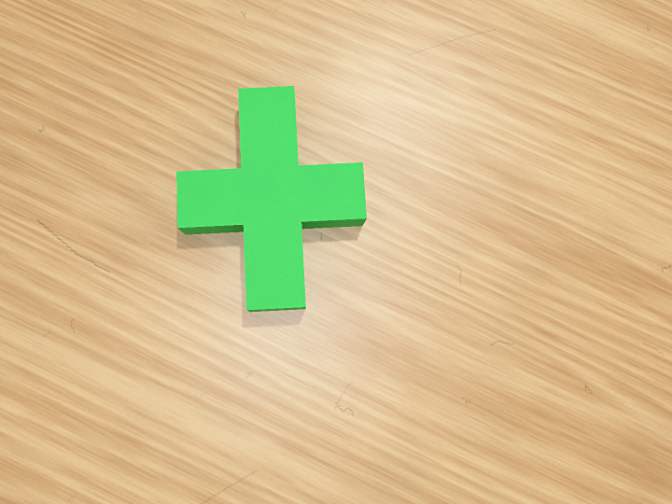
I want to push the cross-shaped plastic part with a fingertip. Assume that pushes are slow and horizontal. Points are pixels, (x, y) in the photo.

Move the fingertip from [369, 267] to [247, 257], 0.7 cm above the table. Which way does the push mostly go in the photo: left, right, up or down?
left

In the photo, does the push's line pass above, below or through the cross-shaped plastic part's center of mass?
Below it

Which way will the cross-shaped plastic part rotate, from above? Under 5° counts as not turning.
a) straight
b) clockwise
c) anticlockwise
b
